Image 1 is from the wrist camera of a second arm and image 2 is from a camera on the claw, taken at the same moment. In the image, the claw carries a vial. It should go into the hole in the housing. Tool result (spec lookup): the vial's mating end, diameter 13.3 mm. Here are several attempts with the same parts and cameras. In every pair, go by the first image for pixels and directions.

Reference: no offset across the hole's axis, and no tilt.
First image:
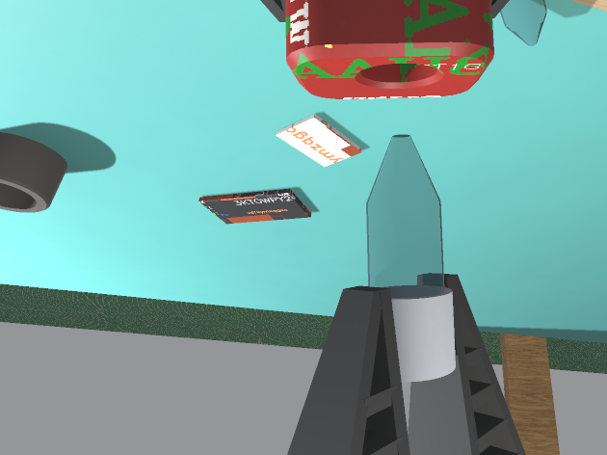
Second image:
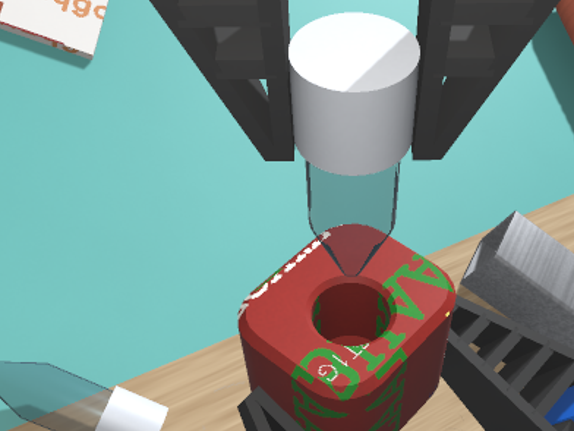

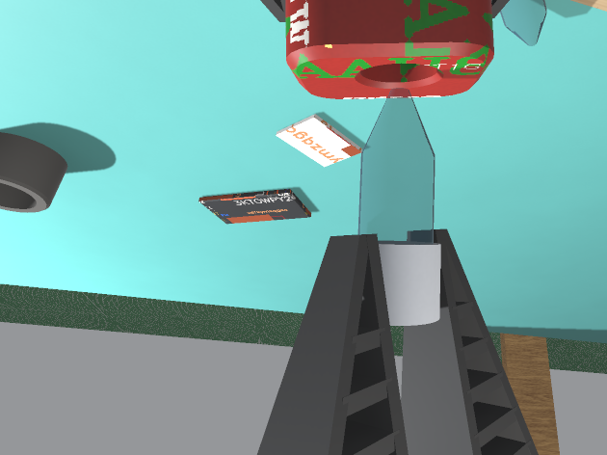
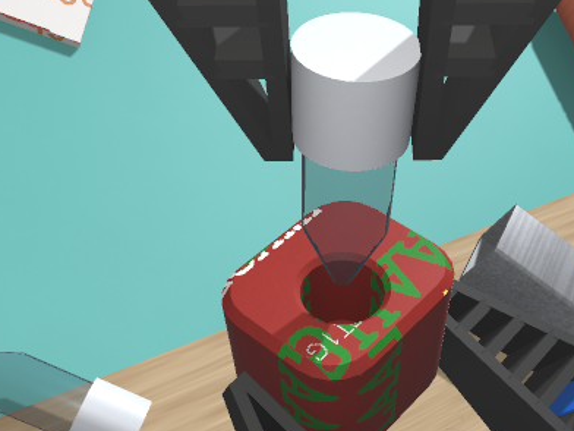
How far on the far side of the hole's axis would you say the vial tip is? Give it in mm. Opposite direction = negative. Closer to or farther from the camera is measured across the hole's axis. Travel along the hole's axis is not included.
0.0
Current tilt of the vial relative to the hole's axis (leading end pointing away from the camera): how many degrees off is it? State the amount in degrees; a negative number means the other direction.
+1

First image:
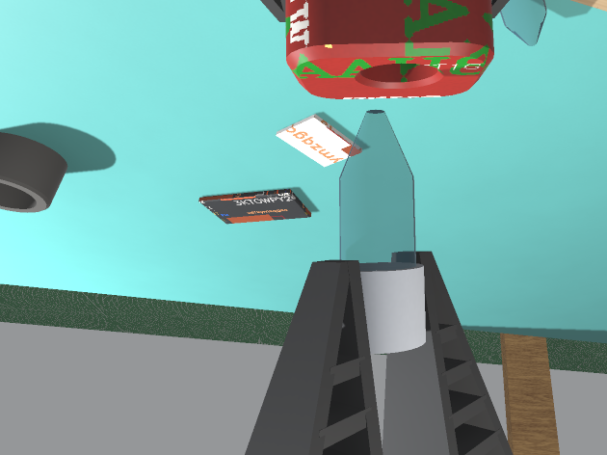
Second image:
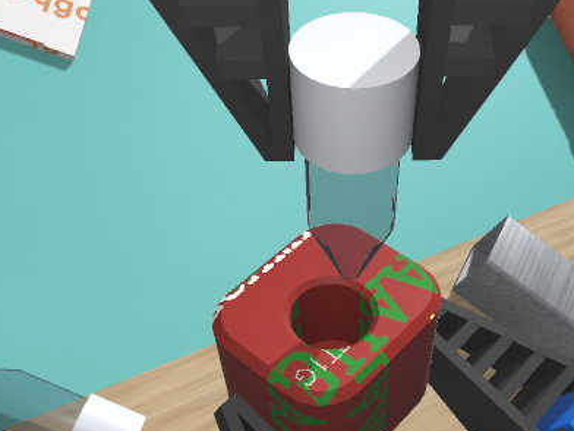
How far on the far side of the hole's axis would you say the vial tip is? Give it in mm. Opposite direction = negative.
-0.5
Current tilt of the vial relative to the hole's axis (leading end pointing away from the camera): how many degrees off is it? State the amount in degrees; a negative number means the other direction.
0
